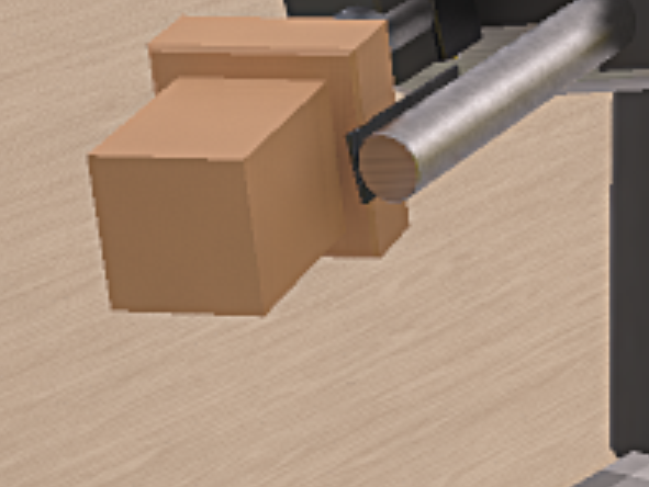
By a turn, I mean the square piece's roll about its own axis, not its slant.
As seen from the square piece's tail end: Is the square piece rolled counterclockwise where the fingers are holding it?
Yes
